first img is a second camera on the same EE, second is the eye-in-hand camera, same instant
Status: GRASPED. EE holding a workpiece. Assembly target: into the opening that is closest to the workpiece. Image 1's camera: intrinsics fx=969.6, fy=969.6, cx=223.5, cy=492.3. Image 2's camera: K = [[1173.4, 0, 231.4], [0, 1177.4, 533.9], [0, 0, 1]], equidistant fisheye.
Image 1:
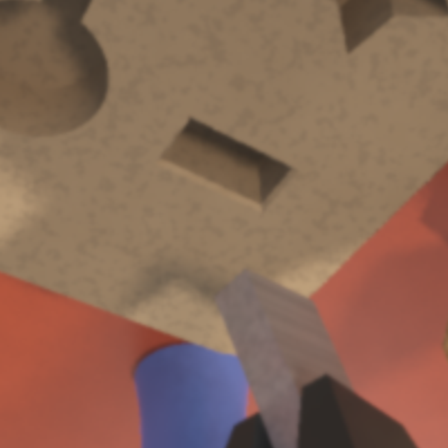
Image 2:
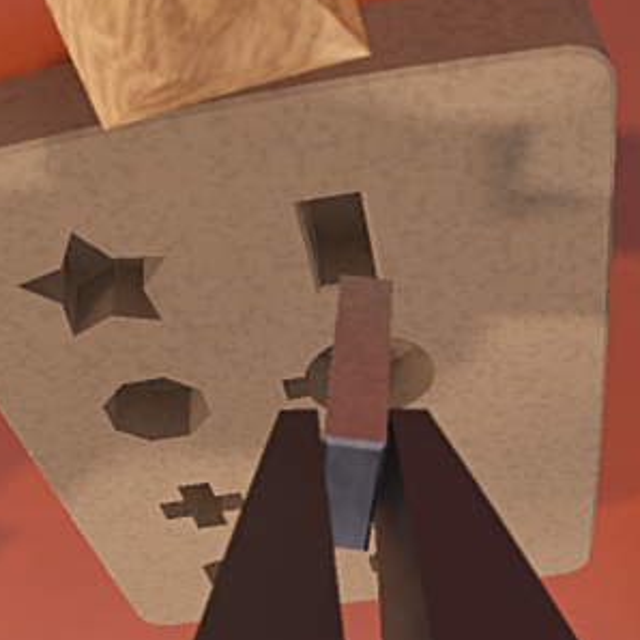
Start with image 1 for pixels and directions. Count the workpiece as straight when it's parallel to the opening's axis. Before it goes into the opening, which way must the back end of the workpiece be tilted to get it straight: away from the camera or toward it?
The back end must be tilted 5° toward the camera.
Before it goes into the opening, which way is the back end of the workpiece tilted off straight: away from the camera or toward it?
The back end is tilted 5° away from the camera.
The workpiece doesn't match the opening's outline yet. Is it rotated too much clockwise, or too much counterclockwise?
It's rotated too much clockwise.
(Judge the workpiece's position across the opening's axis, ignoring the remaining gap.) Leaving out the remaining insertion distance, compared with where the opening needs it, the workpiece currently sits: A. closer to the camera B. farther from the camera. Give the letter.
B
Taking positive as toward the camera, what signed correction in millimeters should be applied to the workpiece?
+5.0 mm
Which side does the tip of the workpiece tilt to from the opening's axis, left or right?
left
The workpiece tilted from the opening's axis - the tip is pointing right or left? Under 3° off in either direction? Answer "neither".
left
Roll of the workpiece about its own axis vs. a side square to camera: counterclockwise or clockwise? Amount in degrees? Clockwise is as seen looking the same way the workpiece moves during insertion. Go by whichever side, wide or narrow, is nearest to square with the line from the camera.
counterclockwise, 27°
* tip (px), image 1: x=263, y=295
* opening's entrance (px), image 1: x=227, y=166
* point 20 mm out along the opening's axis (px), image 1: x=231, y=272
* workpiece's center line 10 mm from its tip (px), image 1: x=288, y=354
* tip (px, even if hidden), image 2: x=360, y=327
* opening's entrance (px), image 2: x=340, y=244
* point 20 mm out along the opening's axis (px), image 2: x=353, y=361
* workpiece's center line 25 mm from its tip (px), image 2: x=349, y=468
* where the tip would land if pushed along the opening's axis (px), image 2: x=345, y=209
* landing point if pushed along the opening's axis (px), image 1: x=257, y=191
